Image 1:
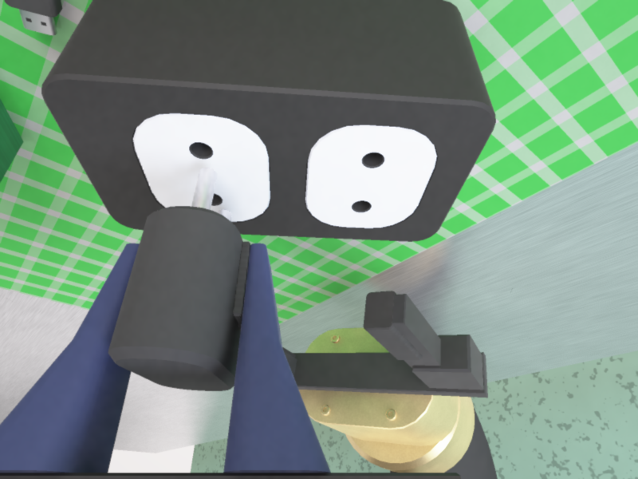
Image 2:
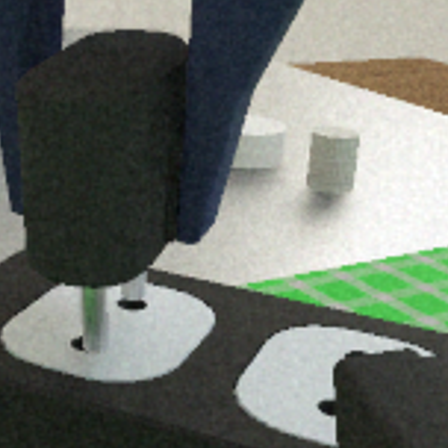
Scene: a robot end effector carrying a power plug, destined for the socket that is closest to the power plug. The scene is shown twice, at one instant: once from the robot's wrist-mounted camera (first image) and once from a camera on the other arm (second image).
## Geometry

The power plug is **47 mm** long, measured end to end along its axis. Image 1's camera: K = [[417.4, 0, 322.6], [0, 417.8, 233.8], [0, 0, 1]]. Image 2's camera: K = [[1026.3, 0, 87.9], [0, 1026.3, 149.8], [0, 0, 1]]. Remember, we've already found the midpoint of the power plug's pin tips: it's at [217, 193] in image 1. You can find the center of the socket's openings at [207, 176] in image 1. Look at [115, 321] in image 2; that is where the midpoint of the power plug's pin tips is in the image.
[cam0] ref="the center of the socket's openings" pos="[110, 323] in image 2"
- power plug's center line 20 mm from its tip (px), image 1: [203, 261]
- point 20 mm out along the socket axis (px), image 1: [194, 240]
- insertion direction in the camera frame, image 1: [0.00, -0.83, 0.56]
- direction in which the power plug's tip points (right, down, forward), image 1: [0.05, -0.88, 0.48]
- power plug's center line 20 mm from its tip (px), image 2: [112, 215]
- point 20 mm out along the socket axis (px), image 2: [116, 217]
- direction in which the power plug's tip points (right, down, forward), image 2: [0.03, 0.94, 0.33]
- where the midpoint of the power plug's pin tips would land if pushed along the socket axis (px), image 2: [114, 334]
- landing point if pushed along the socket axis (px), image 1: [218, 186]

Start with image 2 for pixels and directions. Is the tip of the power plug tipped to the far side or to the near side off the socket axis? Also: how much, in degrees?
far side, 4°

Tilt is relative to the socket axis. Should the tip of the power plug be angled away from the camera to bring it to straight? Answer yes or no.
no

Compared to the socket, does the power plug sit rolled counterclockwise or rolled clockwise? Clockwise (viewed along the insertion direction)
counterclockwise

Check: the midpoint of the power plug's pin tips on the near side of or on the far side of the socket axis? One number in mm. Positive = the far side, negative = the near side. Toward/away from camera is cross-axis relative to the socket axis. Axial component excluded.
-4.4

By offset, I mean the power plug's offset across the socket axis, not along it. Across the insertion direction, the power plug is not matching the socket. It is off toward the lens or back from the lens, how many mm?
Toward the lens, 4.4 mm.

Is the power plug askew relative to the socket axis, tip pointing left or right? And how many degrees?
right, 4°

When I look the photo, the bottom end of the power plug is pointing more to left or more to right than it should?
right

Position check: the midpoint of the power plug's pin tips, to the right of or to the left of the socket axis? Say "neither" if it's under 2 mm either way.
neither

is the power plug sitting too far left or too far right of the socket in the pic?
too far right

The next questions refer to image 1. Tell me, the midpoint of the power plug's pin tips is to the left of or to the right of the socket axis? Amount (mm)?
right, 3.4 mm

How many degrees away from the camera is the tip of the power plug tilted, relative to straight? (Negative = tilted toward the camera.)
-6°

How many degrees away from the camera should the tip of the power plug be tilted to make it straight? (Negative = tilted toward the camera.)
6°
